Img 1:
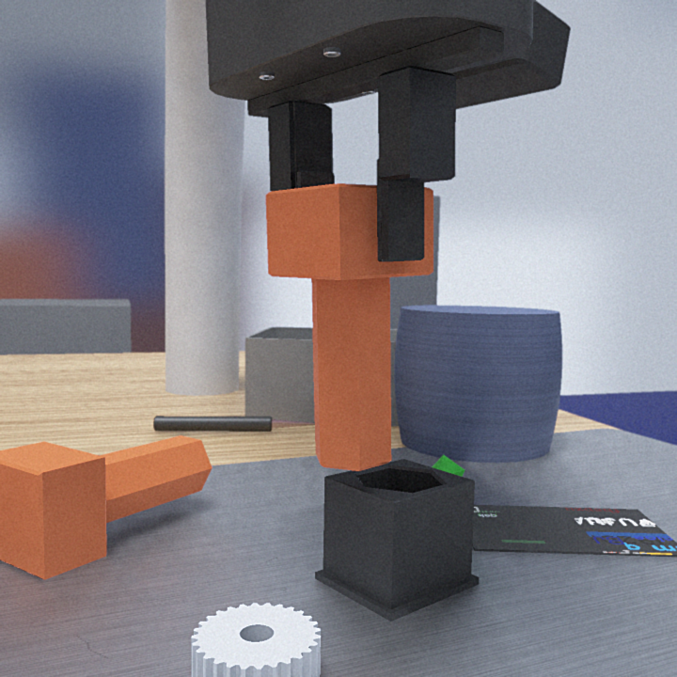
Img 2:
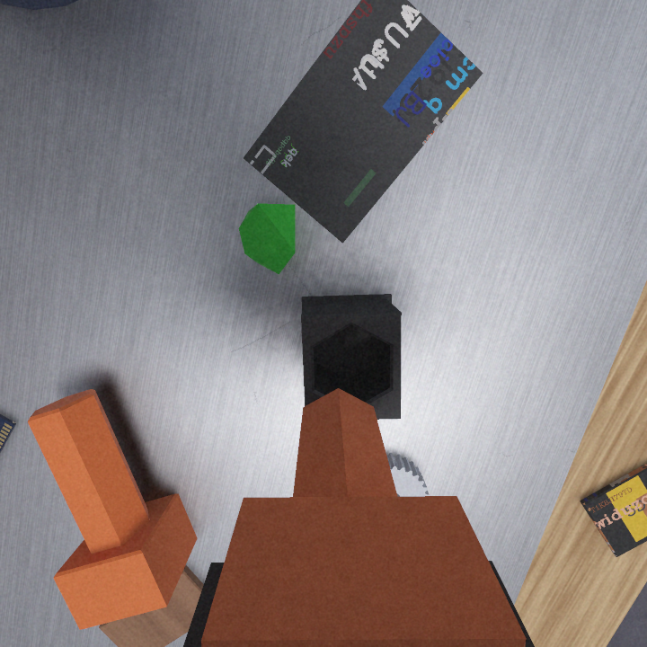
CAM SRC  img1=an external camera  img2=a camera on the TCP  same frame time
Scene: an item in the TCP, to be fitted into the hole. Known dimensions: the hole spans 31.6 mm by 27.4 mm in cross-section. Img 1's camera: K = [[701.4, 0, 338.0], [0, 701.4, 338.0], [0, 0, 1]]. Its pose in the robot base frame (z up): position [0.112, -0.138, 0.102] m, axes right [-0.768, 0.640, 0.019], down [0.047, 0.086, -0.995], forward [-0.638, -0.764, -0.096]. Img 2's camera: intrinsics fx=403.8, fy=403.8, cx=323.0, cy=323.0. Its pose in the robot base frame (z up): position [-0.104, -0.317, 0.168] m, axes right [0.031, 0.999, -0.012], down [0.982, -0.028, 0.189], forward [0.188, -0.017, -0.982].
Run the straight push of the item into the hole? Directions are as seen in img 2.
No. Tilt the item's back end 3° closer to the camera, pivoting on its tip. Shift the item 7.1 mm right and 16.7 mm closer to the camera. Then push it straight in.
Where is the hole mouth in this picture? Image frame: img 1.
[399, 477]
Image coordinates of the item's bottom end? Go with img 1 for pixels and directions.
[352, 459]
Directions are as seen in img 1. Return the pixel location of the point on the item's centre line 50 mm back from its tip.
[350, 314]
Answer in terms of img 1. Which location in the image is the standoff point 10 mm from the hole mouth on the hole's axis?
[400, 450]
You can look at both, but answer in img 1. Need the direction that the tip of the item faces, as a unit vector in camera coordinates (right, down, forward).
[0.02, 0.99, 0.14]
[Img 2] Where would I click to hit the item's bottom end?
[338, 423]
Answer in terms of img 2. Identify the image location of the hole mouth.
[352, 368]
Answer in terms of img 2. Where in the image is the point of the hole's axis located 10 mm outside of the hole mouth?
[353, 377]
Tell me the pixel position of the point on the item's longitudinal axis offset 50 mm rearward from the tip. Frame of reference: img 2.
[345, 530]
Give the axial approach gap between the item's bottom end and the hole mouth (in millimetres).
8.2 mm
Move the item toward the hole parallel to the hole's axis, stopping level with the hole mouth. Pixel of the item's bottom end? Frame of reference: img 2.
[337, 414]
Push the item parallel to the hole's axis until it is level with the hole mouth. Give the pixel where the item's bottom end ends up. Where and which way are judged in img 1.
[352, 482]
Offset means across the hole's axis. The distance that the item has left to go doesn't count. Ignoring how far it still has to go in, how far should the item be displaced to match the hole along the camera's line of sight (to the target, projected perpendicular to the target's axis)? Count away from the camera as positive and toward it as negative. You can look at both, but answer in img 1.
+7.8 mm
